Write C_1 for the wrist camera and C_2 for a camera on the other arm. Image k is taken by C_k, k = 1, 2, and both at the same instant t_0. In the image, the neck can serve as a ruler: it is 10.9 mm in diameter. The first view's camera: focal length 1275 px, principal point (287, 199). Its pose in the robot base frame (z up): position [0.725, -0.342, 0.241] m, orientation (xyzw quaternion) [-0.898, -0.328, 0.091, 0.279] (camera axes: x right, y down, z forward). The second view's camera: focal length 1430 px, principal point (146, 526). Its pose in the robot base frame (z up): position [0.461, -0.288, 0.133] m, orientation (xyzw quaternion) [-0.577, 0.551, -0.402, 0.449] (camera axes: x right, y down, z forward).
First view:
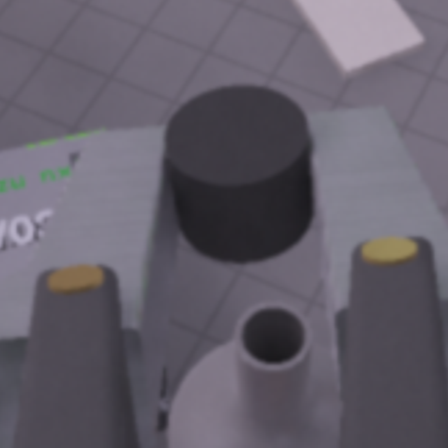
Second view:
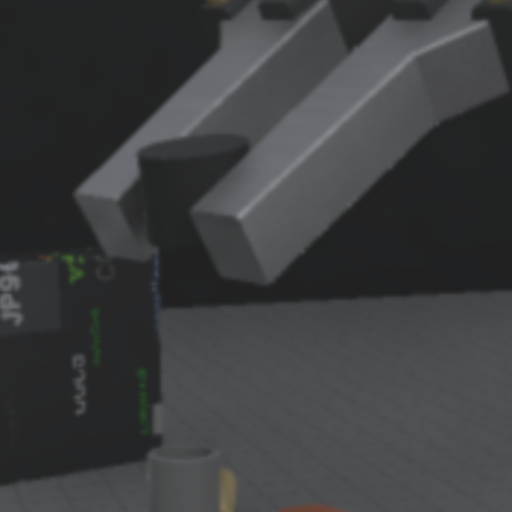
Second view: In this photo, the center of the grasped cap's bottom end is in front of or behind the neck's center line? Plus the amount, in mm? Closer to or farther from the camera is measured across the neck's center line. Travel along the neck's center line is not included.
in front, 2 mm
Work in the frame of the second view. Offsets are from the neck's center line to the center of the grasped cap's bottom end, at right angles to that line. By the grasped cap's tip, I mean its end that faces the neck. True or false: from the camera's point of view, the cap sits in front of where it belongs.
True
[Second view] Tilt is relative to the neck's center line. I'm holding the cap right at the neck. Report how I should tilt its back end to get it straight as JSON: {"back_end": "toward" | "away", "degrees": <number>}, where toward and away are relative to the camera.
{"back_end": "away", "degrees": 9.8}
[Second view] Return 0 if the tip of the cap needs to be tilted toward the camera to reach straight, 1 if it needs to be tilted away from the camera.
0
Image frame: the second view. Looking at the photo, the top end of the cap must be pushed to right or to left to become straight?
right
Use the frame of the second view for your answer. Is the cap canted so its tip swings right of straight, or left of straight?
Right
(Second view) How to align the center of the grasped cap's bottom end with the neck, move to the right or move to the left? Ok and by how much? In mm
left, 3 mm
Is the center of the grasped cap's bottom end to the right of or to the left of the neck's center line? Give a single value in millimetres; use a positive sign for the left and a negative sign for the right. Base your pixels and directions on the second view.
-3
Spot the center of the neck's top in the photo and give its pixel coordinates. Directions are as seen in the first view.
(273, 335)
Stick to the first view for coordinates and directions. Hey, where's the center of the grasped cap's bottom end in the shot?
(246, 213)
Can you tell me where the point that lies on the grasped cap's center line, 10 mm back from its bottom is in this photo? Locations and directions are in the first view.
(238, 151)
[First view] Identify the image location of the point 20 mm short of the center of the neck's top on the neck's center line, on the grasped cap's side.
(275, 259)
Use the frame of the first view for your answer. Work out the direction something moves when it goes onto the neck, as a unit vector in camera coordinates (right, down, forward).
[-0.02, 0.56, 0.83]
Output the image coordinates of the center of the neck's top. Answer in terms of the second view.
(183, 452)
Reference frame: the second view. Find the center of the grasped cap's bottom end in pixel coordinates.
(202, 235)
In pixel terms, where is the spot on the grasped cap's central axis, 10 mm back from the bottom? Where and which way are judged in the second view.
(194, 166)
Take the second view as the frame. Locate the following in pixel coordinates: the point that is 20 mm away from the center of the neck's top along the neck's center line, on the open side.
(180, 321)
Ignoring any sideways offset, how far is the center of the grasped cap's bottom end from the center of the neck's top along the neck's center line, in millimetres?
33 mm
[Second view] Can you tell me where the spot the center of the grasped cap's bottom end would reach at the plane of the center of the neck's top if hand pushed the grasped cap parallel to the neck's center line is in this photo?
(206, 454)
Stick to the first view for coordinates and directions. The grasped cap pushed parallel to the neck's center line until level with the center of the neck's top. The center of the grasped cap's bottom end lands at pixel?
(247, 345)
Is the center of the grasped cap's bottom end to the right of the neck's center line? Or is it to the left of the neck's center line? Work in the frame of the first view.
left
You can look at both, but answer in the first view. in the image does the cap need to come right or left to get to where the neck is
right
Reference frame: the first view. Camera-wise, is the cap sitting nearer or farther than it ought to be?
nearer
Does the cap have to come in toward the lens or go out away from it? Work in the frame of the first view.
out
